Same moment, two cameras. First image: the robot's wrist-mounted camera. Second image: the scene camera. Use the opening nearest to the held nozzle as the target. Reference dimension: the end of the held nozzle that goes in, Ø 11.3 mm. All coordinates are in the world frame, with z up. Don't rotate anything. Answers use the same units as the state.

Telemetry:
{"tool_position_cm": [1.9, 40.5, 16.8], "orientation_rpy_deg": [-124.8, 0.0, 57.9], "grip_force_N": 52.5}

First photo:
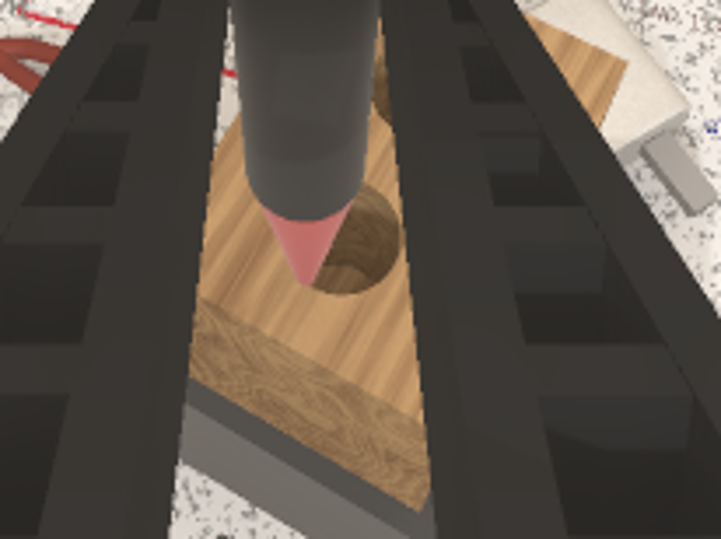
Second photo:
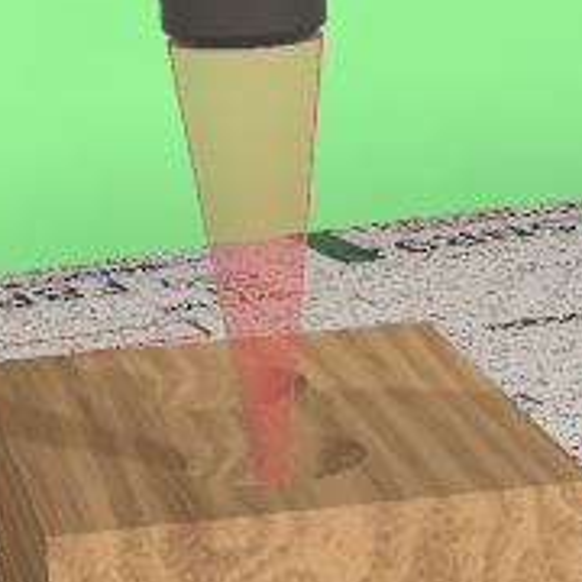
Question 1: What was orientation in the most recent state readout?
[-124.8, 0.0, 57.9]
